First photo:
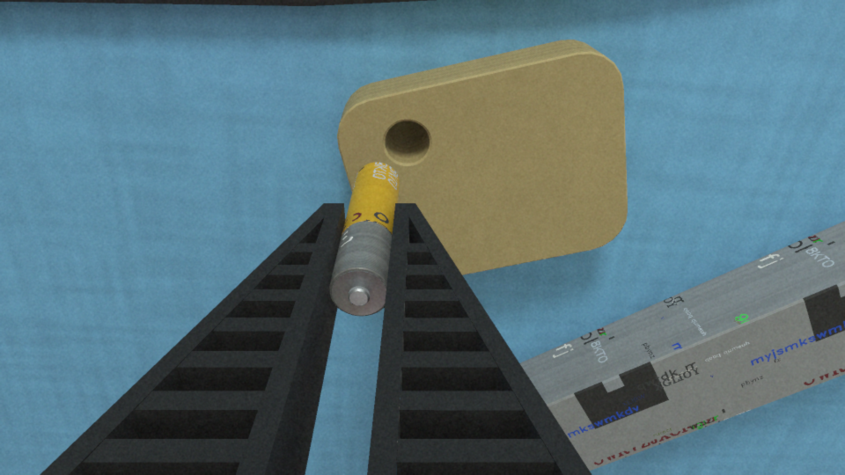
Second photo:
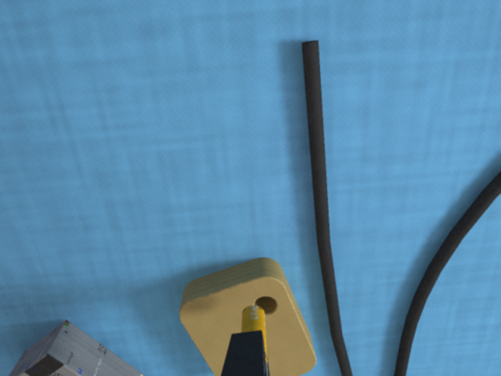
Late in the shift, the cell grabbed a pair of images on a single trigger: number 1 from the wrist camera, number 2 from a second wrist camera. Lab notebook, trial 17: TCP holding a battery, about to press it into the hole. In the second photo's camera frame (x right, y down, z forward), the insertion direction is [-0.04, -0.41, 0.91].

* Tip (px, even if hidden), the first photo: (377, 181)
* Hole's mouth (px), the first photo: (407, 143)
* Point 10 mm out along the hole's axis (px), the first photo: (407, 157)
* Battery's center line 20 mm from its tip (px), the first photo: (370, 223)
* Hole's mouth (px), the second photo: (265, 306)
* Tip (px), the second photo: (253, 313)
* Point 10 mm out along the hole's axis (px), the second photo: (266, 321)
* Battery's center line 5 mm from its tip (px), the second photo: (253, 321)
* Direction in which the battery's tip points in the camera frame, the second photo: [0.00, -0.39, 0.92]
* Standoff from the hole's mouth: 11.6 mm
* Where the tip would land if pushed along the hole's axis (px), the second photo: (252, 296)
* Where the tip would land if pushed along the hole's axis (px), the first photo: (379, 163)
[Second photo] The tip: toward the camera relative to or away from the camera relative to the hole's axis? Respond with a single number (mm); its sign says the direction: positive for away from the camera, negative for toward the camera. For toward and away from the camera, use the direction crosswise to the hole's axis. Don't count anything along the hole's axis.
-6.7
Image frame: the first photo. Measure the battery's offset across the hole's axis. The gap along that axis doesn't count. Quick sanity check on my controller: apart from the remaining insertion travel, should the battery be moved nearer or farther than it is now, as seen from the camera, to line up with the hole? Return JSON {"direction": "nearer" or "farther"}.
{"direction": "nearer"}
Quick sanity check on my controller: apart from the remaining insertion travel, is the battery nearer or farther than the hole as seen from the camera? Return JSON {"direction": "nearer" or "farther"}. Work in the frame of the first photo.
{"direction": "farther"}
